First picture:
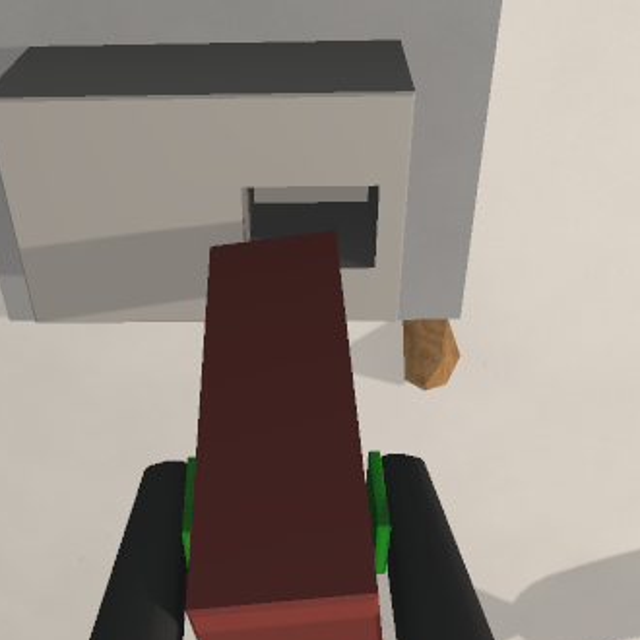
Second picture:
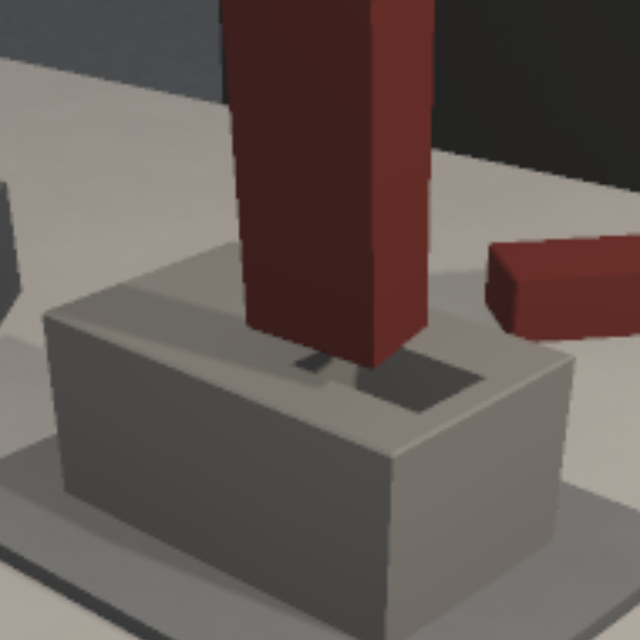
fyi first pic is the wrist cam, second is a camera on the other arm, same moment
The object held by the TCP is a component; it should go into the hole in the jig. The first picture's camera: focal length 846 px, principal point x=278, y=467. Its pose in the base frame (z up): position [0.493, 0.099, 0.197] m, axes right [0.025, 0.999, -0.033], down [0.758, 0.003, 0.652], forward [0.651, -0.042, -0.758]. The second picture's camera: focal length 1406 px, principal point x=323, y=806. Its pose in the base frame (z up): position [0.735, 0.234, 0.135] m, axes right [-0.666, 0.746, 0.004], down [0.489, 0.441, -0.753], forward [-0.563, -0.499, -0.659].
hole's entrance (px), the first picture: x=310, y=228
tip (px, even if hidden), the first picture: x=277, y=269
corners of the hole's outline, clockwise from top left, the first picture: x=240, y=187, x=379, y=185, x=375, y=268, x=245, y=268
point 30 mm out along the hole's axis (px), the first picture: x=309, y=305
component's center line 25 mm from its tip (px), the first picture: x=280, y=349
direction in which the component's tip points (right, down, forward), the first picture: [-0.02, -0.73, 0.68]
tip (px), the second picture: x=336, y=330
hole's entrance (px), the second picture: x=387, y=370
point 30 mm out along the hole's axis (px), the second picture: x=394, y=174
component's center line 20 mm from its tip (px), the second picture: x=333, y=204
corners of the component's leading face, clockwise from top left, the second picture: x=253, y=329, x=303, y=293, x=420, y=331, x=372, y=369
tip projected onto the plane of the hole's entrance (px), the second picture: x=336, y=370
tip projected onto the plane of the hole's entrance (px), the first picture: x=278, y=253
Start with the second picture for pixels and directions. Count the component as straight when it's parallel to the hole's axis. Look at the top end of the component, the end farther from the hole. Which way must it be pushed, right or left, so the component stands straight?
Right
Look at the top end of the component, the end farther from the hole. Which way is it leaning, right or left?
Left
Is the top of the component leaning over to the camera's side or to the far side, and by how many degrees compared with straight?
To the camera's side, 7 degrees.
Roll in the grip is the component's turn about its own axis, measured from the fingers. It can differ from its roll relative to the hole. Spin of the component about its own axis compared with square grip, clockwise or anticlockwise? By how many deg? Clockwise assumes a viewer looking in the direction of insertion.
6 degrees anticlockwise
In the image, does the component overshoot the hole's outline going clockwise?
No.
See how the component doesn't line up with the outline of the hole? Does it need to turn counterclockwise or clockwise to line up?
clockwise
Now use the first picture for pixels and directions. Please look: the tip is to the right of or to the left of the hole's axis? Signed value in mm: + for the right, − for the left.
-6.1
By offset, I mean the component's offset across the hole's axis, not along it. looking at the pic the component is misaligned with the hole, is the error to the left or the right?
to the left
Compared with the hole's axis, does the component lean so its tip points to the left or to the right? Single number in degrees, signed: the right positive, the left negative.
-3
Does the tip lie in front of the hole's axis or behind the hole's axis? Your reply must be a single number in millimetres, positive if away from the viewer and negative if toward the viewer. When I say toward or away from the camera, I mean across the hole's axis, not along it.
+5.7
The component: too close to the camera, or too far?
Too far
